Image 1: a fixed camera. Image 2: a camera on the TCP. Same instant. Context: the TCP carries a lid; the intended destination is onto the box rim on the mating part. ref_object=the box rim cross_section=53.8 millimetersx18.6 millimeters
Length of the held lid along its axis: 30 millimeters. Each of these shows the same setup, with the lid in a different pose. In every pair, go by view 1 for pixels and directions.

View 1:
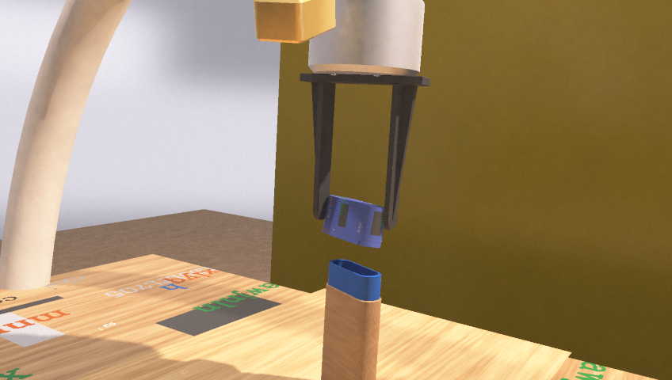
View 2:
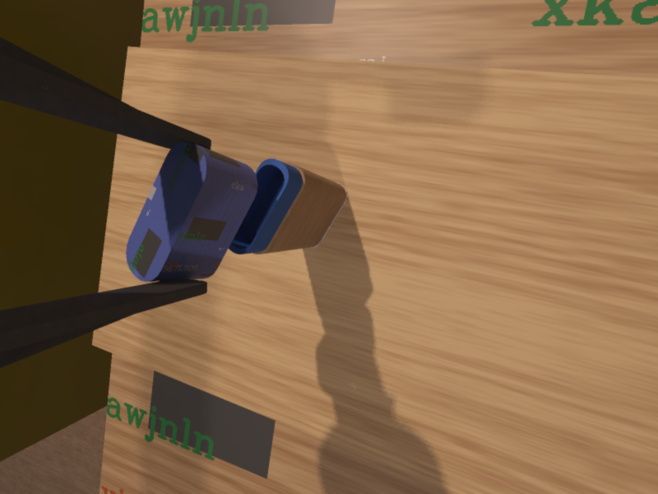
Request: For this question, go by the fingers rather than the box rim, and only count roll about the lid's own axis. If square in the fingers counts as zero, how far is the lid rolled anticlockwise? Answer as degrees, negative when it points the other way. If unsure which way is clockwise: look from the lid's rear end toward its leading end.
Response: -28.3
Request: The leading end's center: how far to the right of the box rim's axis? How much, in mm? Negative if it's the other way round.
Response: -4.5

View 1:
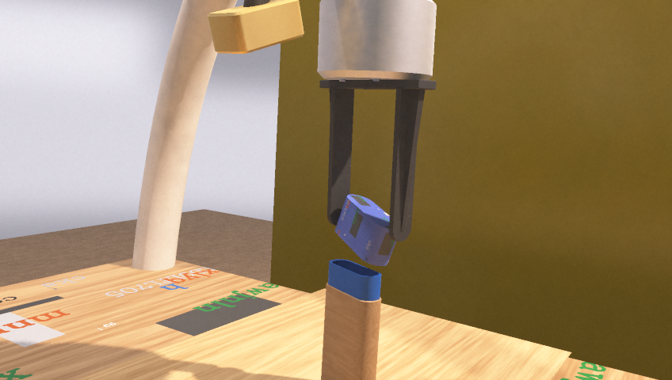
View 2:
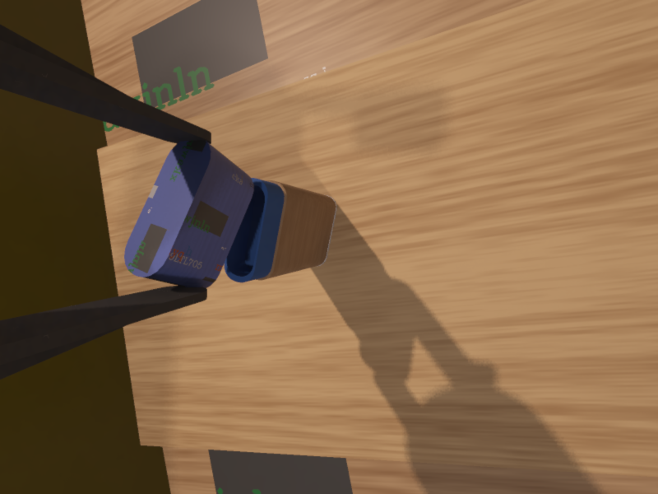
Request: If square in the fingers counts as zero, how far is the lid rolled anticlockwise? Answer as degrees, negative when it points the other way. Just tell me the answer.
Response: -11.4
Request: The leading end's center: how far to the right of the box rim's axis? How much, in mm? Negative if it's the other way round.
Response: 3.6

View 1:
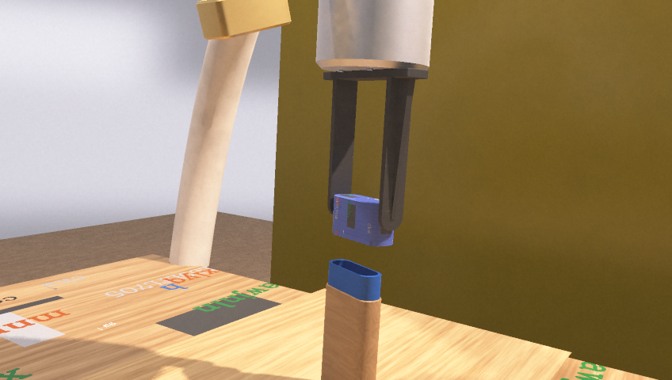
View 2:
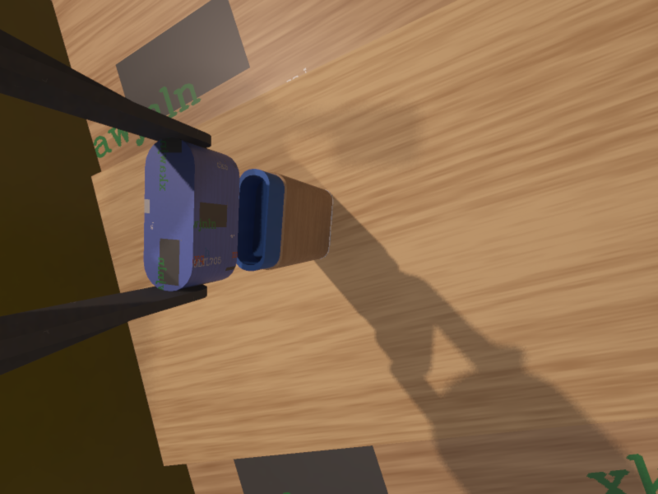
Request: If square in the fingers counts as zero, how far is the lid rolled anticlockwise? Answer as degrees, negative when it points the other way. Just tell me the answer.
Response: 0.0
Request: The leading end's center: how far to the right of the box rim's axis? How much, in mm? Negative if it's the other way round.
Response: 4.0

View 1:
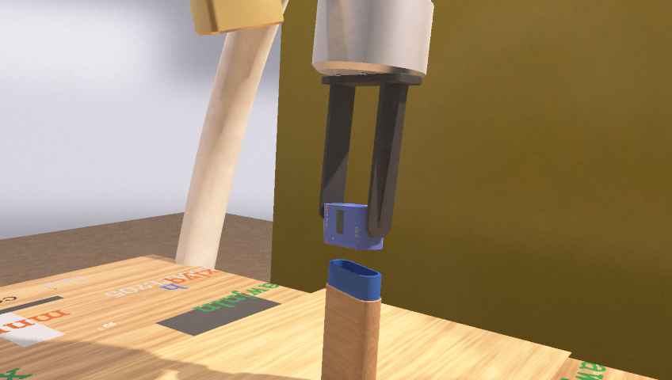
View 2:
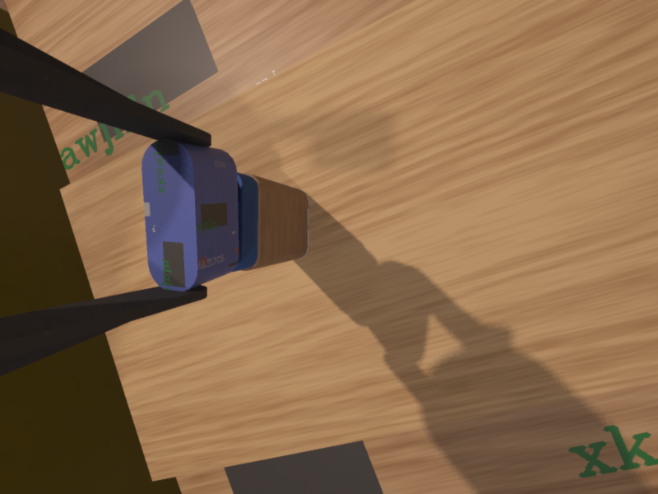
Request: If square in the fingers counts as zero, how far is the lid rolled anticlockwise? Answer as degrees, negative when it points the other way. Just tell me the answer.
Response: -0.1
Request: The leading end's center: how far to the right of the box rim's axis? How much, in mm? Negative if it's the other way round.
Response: -2.8

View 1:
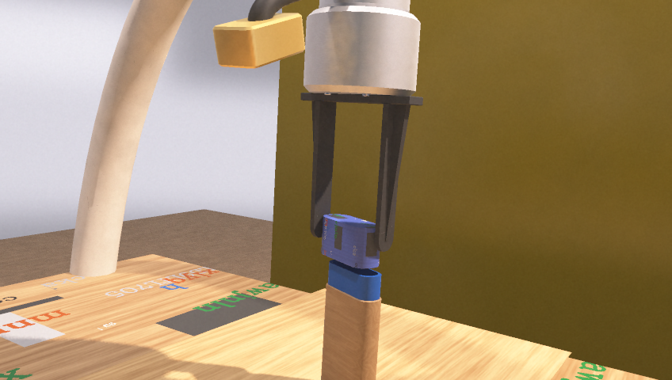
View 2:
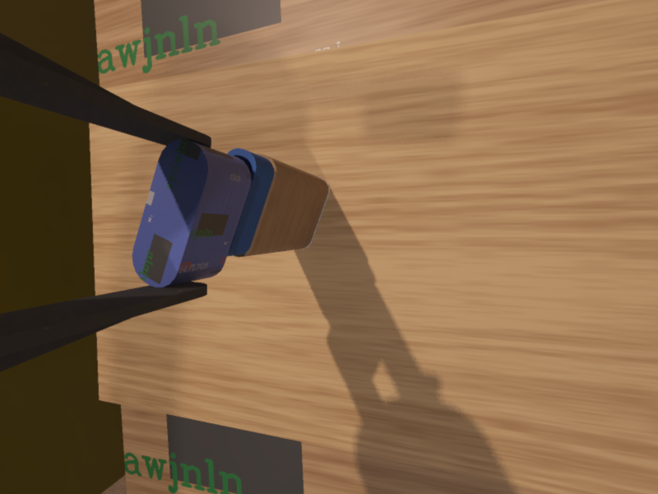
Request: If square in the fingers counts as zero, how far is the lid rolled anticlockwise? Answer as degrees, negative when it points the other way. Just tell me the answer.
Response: -19.0
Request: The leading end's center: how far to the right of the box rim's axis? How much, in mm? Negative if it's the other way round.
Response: -4.5
